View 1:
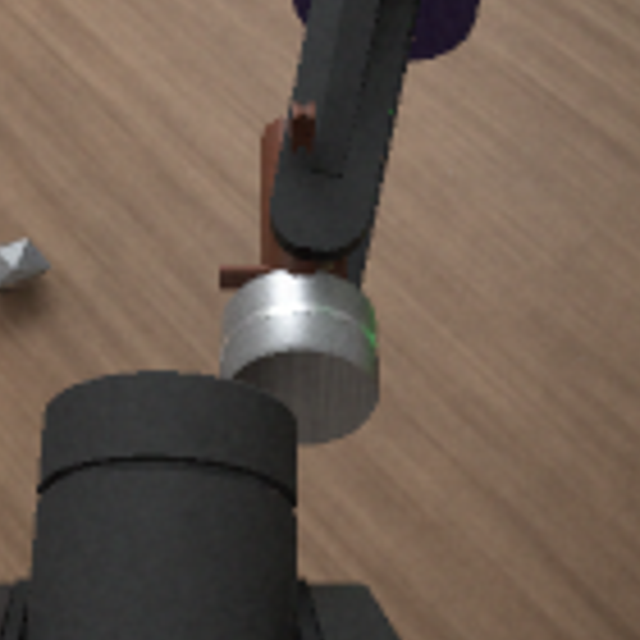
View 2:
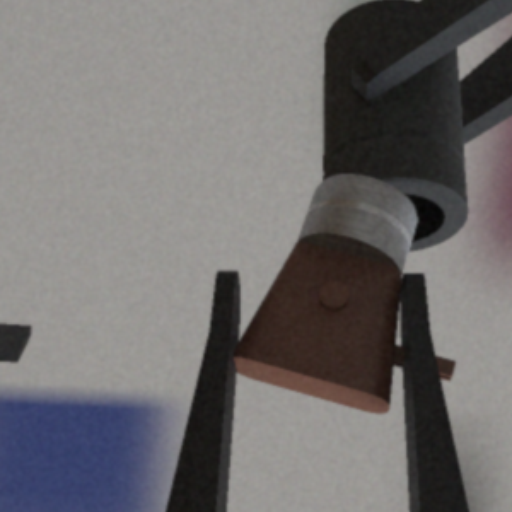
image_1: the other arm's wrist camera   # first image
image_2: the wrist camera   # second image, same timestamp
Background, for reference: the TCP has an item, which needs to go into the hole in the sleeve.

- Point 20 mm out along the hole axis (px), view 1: (179, 225)
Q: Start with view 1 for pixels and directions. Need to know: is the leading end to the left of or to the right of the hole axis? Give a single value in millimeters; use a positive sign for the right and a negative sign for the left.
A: 11.7
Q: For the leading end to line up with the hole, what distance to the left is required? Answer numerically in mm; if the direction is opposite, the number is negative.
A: 11.7
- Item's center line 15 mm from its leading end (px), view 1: (298, 283)
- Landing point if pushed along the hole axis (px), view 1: (299, 443)
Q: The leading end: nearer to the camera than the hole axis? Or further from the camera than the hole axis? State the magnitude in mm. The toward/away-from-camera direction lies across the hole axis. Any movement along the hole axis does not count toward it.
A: Further, 5.0 mm
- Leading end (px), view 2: (366, 204)
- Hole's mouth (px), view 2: (395, 220)
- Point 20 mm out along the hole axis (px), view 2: (398, 338)
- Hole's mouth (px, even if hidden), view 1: (170, 420)
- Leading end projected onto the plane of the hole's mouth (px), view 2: (366, 178)
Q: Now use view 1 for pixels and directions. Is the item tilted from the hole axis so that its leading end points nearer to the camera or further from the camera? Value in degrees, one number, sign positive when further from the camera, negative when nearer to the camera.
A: -16
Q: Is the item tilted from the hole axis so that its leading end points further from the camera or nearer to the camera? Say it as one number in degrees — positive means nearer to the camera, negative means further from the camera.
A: 16
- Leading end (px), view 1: (299, 400)
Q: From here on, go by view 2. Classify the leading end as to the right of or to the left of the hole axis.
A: Left
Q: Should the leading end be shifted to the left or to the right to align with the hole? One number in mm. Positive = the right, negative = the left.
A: 4.2
